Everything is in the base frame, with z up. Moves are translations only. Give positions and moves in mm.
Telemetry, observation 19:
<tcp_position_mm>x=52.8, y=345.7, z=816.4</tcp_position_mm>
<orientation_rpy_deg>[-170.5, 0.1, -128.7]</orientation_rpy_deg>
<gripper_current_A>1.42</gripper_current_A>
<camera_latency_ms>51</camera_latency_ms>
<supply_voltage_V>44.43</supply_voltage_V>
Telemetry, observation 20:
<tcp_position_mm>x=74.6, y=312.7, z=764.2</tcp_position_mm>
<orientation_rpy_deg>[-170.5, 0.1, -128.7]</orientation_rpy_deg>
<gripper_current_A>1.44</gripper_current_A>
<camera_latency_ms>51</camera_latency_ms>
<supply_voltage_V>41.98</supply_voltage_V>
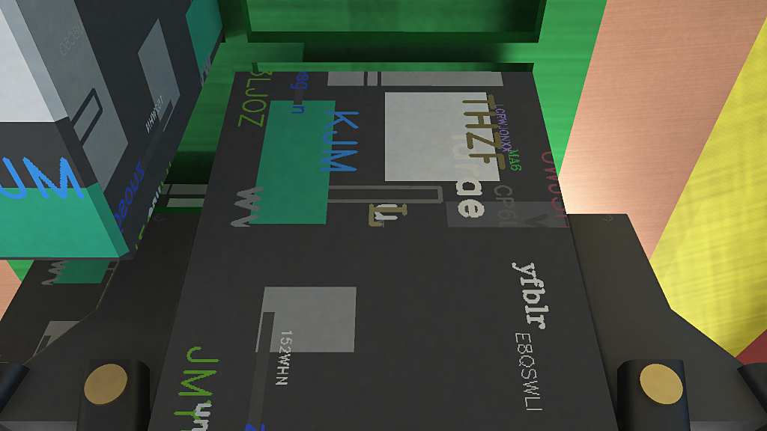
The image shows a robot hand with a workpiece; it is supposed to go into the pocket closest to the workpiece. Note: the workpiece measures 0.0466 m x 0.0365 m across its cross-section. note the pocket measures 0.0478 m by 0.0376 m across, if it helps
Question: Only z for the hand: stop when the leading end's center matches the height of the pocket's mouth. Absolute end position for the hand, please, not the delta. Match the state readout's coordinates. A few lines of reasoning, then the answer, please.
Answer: Now at x=74.6, y=312.7, z=764.2
Move by x=0.0, y=0.0, z=-4.0
x: 74.6 + 0.0 = 74.6
y: 312.7 + 0.0 = 312.7
z: 764.2 - 4.0 = 760.2
Final answer: x=74.6, y=312.7, z=760.2
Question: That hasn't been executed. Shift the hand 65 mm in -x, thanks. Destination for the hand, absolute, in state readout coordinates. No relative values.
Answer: x=9.6, y=312.7, z=764.2
